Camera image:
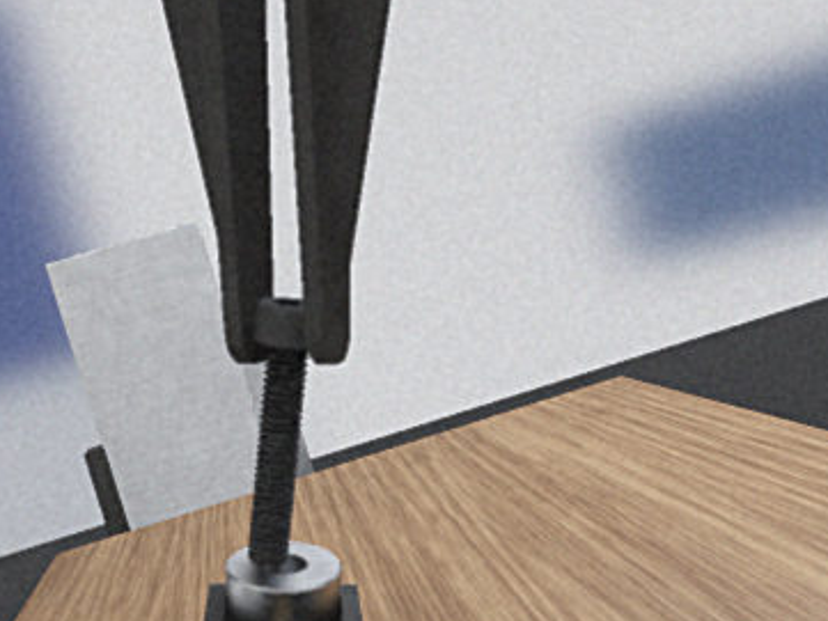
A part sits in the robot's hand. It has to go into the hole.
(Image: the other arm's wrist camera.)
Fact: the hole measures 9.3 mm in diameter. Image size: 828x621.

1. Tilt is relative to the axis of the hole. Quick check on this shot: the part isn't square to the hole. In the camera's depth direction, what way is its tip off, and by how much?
Away from the camera, 5°

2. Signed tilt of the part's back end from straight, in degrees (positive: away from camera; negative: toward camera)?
-5°

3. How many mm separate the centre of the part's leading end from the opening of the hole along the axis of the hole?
0.6 mm

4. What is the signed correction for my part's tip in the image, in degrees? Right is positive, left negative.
5°

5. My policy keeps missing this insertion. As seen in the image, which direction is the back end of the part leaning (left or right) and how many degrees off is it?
Right, 5 degrees

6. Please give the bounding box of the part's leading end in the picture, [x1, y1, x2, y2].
[247, 547, 287, 568]

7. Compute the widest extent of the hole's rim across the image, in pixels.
49 px

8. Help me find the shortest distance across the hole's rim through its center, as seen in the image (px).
21 px

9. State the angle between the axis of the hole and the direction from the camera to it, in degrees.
66°

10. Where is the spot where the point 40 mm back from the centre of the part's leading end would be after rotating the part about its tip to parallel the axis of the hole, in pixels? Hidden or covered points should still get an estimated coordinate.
[269, 348]

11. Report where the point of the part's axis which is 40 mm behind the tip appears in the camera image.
[287, 353]

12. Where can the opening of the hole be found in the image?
[283, 563]

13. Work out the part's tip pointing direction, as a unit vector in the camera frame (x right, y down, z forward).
[-0.09, 0.98, 0.19]

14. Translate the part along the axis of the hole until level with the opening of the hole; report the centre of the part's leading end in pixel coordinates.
[267, 560]
